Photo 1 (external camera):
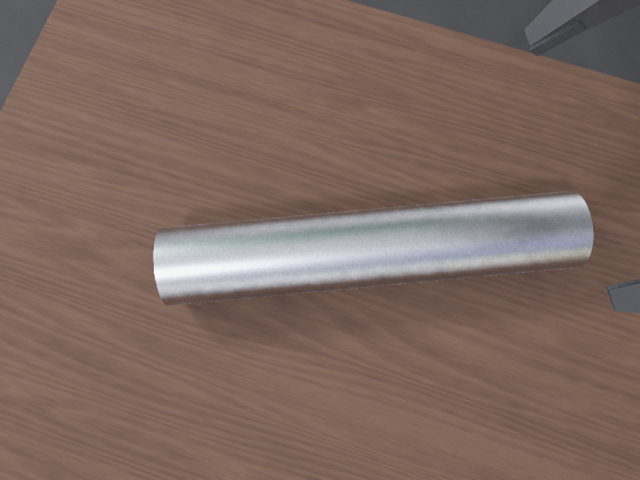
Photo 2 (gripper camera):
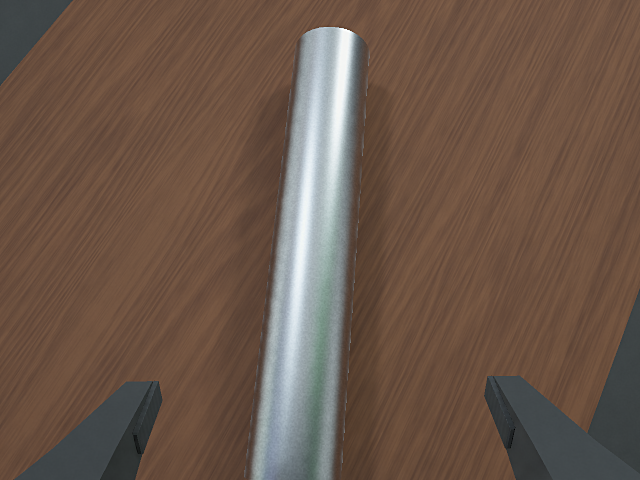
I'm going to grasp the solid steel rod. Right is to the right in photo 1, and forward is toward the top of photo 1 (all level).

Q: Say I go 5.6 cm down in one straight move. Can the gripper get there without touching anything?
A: Yes
